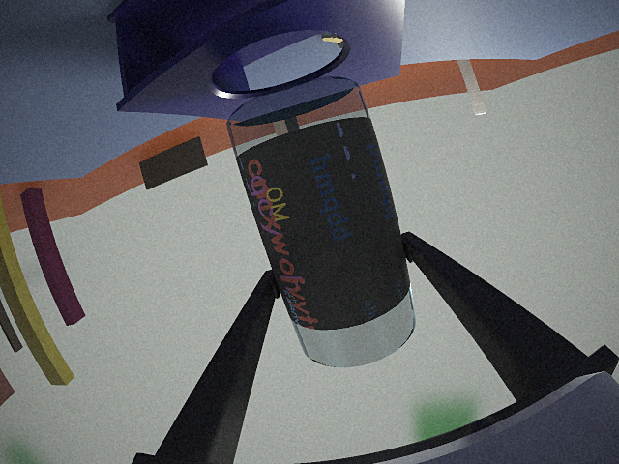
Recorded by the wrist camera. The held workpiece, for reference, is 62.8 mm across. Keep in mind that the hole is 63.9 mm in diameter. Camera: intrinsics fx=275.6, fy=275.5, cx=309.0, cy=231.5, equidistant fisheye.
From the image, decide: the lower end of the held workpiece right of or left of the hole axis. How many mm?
0 mm
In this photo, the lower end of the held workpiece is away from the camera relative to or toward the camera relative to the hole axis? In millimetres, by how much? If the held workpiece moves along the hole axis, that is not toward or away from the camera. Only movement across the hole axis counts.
0 mm
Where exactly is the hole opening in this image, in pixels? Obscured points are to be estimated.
(280, 69)
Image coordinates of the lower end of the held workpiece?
(292, 103)
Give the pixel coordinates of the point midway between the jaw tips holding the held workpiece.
(339, 259)
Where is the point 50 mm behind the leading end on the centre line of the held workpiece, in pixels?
(323, 207)
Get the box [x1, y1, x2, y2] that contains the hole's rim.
[213, 33, 346, 96]
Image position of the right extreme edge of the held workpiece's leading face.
(353, 87)
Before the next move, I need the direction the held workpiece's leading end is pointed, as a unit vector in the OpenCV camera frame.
[-0.29, -0.94, -0.20]
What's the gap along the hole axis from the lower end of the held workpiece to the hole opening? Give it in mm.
19 mm
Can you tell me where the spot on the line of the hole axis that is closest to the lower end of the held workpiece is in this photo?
(291, 103)
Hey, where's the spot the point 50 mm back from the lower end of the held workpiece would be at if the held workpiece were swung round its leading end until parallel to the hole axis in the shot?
(323, 207)
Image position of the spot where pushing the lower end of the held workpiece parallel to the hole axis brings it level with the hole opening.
(281, 68)
